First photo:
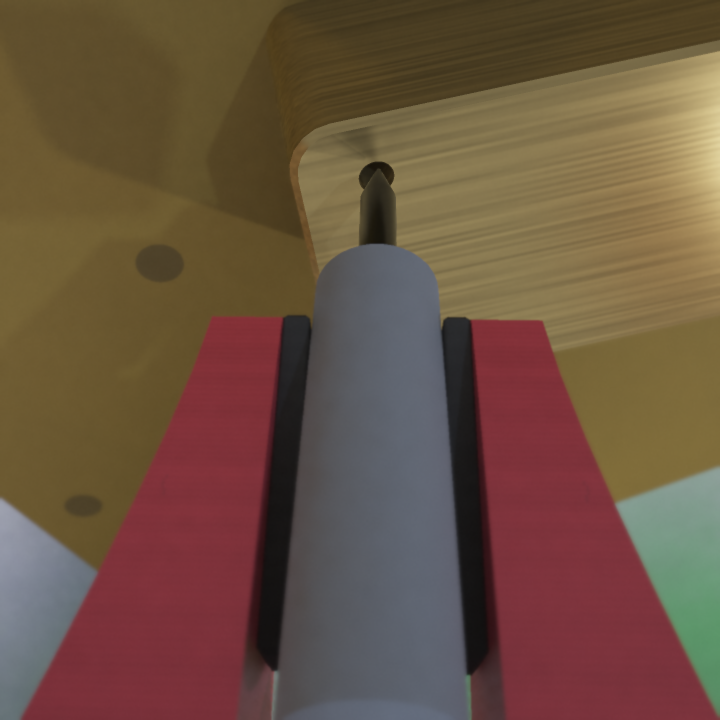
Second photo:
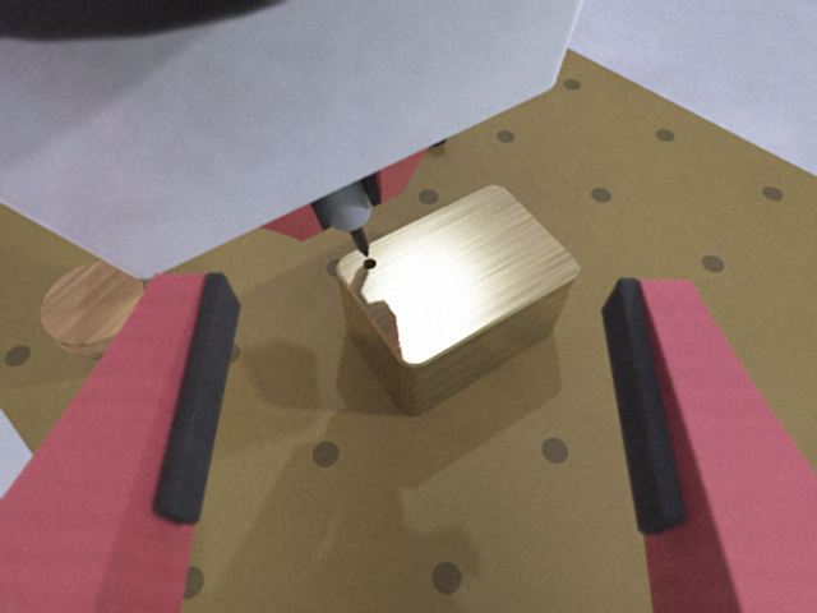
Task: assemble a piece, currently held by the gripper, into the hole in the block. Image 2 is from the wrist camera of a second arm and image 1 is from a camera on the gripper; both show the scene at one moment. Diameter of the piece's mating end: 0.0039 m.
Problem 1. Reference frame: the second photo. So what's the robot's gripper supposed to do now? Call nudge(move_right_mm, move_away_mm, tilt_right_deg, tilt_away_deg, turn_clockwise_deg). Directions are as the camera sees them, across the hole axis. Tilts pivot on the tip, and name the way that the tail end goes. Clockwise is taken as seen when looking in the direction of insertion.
nudge(0.6, -1.6, 10, 4, 0)
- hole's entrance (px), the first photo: (376, 177)
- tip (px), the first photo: (378, 170)
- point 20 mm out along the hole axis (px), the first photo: (411, 283)
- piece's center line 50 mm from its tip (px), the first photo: (373, 553)
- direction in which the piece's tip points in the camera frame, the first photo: [0.02, -0.70, 0.71]
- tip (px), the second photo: (367, 256)
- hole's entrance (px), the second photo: (369, 263)
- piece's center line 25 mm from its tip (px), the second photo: (346, 206)
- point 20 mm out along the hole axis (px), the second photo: (366, 219)
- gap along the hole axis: 1 mm
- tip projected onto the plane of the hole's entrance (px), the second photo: (367, 259)
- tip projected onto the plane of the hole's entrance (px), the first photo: (376, 164)
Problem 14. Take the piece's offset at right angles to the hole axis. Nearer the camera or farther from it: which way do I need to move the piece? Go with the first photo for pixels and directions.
Farther from it.
